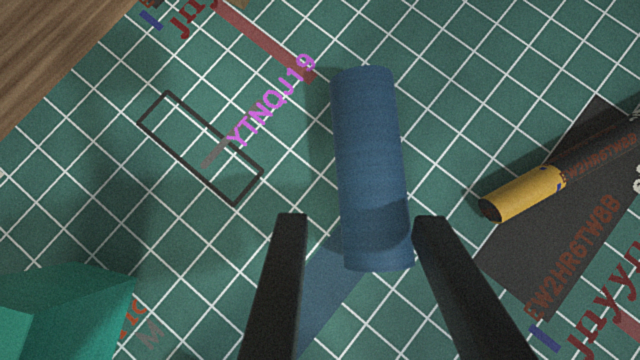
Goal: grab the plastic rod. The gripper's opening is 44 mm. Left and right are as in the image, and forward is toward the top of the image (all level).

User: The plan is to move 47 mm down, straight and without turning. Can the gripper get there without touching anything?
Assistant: No

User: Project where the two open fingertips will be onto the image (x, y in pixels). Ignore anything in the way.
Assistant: [312, 220] and [385, 221]

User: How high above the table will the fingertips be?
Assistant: -7 mm

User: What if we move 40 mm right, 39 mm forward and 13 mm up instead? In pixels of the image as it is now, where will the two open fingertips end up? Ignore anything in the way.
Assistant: [407, 124] and [520, 125]
